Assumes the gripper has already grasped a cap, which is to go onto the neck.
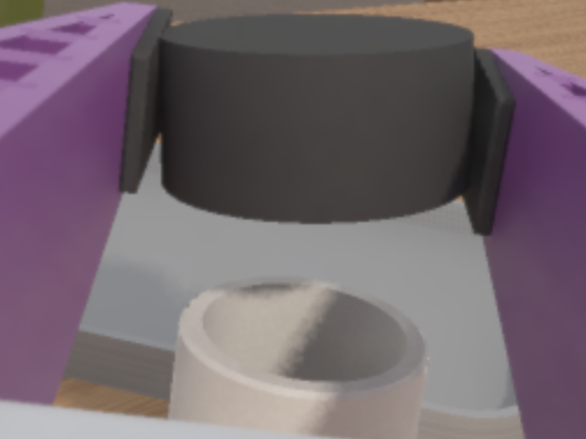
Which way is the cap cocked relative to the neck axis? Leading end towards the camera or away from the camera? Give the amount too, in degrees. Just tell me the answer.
Towards, 4°
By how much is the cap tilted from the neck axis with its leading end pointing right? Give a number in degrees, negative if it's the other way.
+7
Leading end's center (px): (315, 178)
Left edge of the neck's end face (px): (186, 311)
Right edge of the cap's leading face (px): (470, 180)
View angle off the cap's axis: 75°
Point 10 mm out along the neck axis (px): (316, 244)
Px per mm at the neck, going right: 9.0
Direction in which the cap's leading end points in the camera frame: [0.00, 0.99, 0.13]
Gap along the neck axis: 18 mm
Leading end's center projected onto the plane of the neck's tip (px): (295, 329)
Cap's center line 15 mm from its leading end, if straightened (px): (334, 43)
